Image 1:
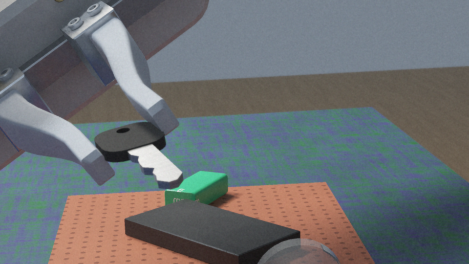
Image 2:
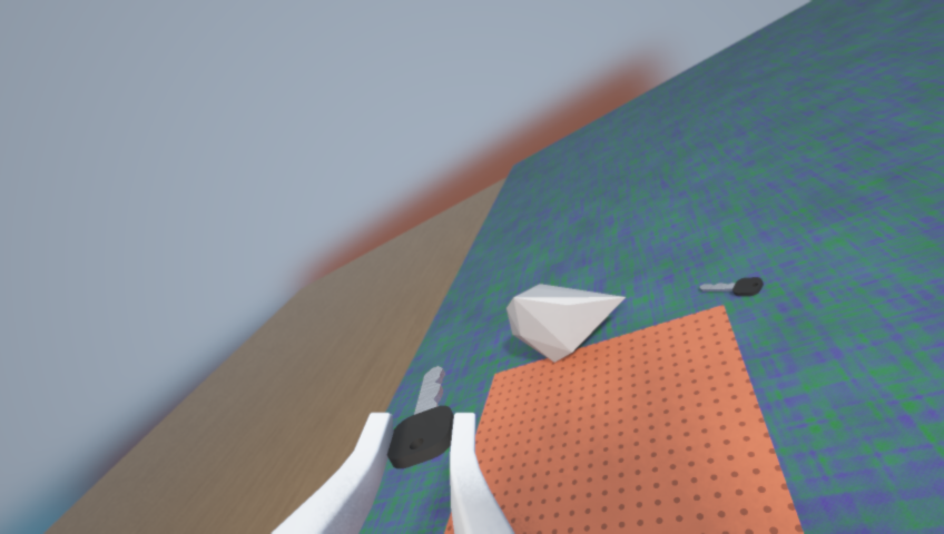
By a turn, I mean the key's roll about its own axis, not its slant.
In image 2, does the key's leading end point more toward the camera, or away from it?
Away
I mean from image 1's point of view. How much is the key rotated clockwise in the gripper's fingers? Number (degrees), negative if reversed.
23
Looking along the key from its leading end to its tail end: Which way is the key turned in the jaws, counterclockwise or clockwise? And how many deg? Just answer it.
Clockwise, 23 deg
